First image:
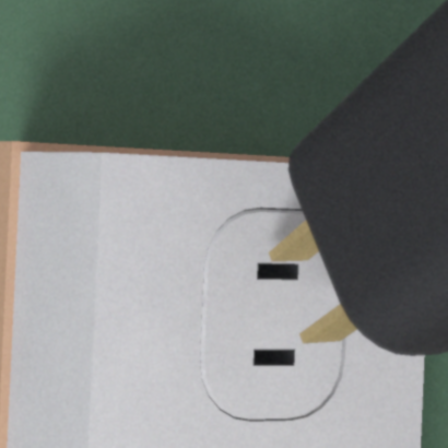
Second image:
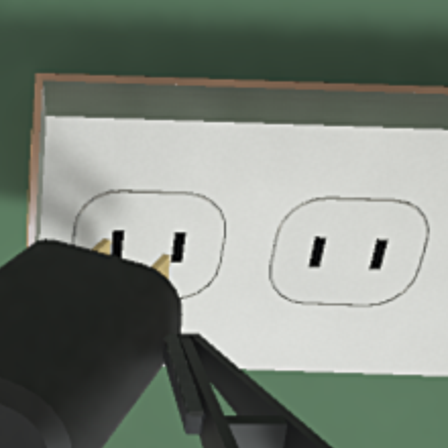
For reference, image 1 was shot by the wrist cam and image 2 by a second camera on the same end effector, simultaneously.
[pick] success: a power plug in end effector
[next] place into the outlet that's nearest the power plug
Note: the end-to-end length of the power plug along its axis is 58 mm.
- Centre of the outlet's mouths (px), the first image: (276, 314)
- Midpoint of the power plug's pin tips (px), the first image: (302, 297)
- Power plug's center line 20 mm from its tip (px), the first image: (388, 230)
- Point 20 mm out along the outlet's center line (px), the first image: (372, 335)
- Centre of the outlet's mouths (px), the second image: (147, 246)
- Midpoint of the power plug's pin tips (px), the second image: (136, 259)
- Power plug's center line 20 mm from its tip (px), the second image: (89, 305)
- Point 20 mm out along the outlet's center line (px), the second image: (165, 298)
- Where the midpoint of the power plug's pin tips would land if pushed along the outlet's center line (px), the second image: (132, 246)
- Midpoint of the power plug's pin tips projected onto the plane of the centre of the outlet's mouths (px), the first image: (276, 292)

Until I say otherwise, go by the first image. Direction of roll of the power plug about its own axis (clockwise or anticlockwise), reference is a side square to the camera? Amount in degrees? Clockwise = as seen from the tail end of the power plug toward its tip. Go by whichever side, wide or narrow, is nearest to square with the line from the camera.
27 degrees clockwise

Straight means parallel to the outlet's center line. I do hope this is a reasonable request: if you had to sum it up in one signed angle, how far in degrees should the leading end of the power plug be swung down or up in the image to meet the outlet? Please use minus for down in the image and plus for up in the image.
+32°

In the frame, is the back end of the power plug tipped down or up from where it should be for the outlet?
up

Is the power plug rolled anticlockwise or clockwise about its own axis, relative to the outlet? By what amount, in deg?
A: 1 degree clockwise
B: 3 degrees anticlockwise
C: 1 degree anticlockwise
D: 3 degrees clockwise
B

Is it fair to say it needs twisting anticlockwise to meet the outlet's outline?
No

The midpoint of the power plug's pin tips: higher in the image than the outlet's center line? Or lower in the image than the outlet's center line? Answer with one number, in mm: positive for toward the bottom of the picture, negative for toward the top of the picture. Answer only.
-3.2

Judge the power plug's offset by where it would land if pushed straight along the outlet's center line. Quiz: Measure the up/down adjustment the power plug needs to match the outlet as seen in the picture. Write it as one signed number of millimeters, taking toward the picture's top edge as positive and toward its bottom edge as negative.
-3.2 mm

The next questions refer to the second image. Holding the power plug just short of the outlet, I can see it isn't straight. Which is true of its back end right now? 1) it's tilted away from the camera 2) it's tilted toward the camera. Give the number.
2

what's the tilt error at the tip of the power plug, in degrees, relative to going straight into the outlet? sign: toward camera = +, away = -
-12°
